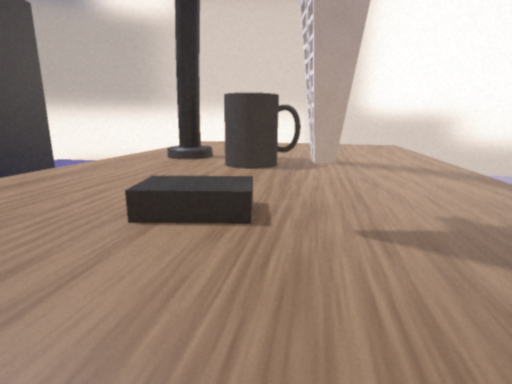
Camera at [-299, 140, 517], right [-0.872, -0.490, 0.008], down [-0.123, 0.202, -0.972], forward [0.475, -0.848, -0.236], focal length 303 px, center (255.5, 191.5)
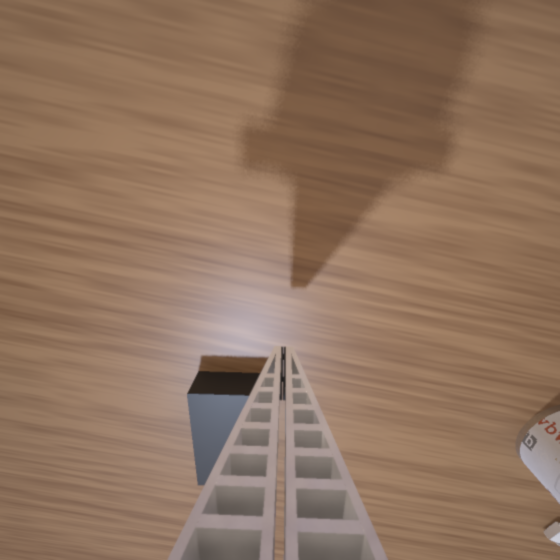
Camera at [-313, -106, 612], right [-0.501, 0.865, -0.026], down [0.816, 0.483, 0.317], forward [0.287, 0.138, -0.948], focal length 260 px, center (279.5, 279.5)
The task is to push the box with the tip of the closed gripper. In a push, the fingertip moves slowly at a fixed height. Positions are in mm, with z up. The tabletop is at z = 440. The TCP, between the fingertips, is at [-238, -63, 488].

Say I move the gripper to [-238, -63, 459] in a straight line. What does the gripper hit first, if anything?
Nothing
